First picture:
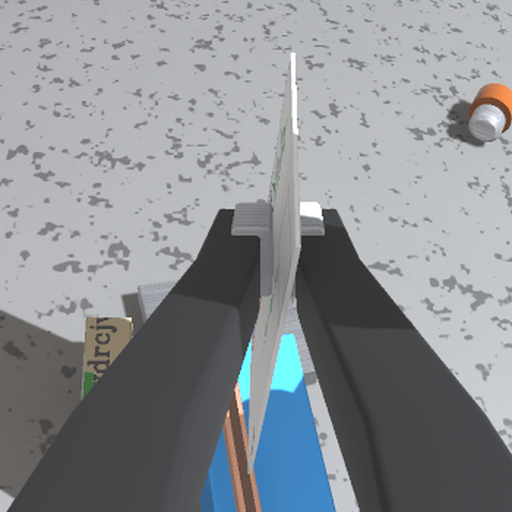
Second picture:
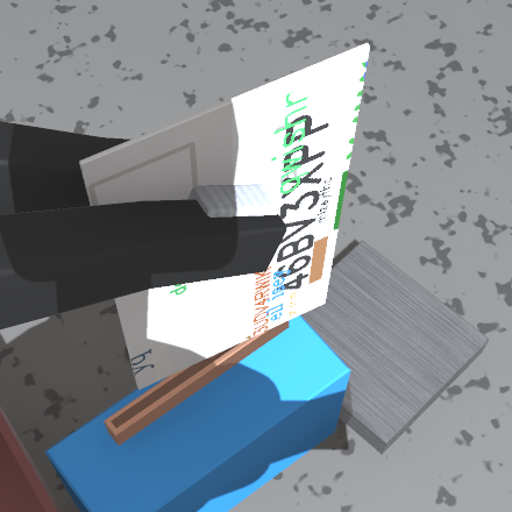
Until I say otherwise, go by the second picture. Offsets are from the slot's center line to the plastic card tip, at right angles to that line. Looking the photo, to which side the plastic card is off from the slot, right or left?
Right
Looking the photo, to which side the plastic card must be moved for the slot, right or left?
Left
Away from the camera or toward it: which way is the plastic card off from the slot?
away
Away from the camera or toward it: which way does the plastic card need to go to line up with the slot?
toward
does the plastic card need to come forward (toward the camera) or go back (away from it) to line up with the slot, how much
forward, 0.7 mm
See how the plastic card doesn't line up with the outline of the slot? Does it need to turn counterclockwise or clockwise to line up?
counterclockwise
